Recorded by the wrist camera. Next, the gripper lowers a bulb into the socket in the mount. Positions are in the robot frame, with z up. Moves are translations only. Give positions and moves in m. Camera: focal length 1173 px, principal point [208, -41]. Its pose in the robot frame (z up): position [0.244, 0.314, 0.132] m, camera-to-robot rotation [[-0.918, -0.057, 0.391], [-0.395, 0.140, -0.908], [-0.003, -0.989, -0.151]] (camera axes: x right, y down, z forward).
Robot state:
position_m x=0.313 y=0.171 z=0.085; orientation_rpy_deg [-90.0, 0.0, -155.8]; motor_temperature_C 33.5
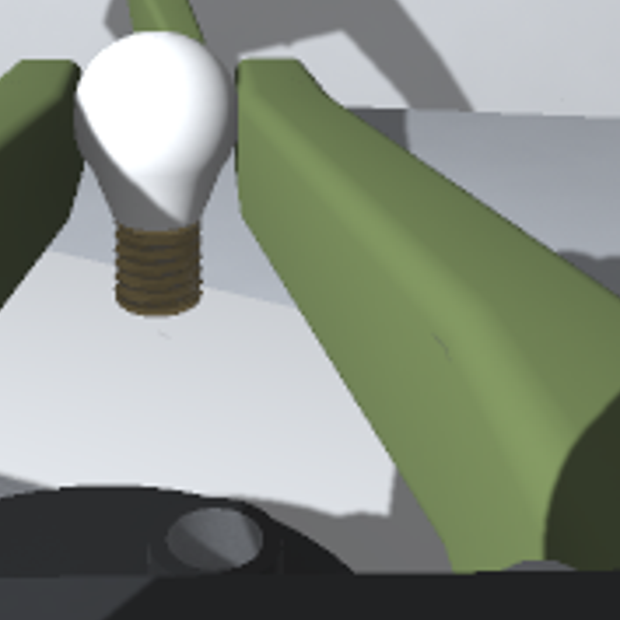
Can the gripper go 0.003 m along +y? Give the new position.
x=0.313 y=0.174 z=0.085
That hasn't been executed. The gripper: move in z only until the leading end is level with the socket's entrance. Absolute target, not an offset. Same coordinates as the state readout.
x=0.313 y=0.171 z=0.051
